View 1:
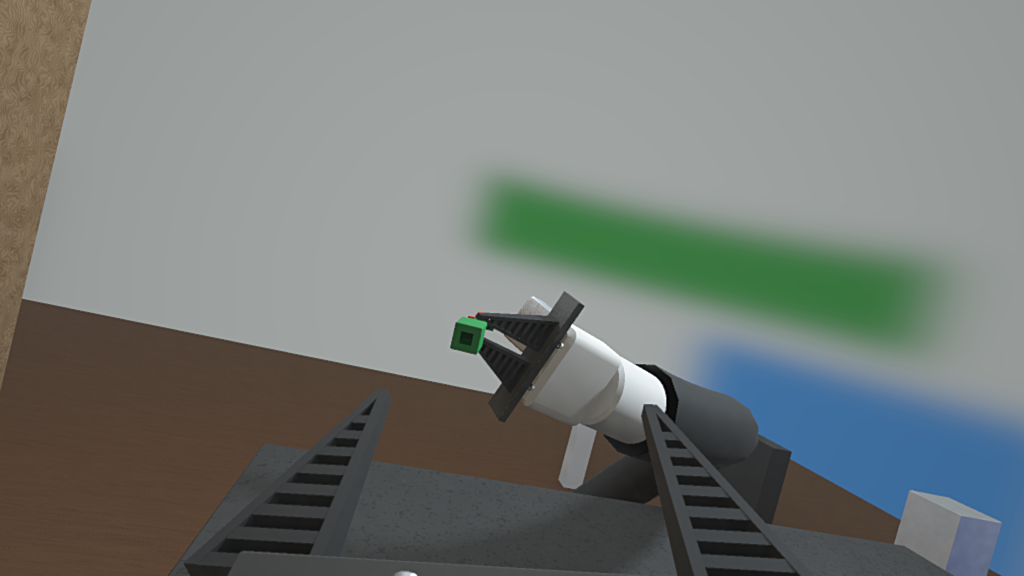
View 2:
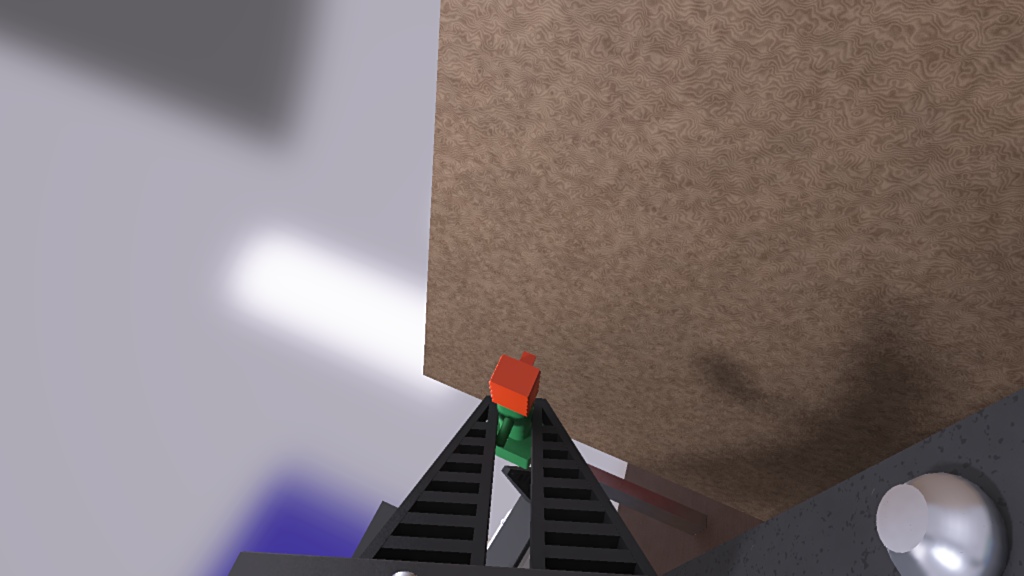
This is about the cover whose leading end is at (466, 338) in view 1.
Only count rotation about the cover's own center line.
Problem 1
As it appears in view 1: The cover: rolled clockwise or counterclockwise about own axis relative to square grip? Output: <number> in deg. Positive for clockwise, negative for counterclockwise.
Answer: -21
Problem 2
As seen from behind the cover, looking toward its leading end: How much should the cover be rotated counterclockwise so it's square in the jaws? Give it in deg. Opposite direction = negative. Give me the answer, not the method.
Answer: 21
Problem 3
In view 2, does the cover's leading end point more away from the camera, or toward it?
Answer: Away
